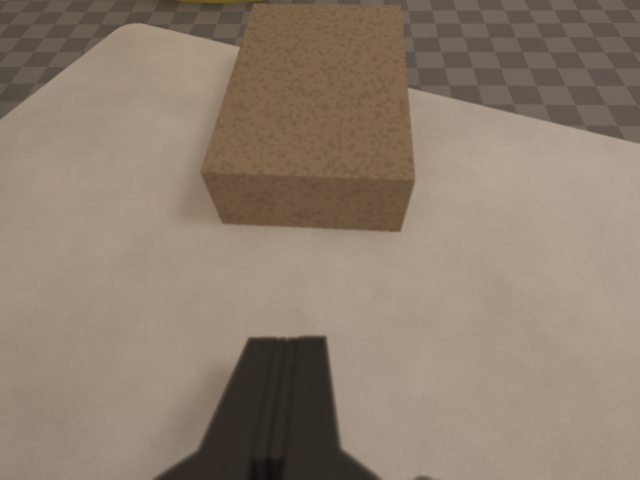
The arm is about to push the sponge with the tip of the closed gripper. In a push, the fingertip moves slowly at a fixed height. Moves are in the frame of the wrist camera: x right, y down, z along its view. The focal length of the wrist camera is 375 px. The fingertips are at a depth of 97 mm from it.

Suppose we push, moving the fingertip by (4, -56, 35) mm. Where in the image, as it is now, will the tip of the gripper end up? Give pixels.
(309, 177)

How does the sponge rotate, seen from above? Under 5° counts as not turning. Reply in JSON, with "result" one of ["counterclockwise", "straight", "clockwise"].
{"result": "straight"}
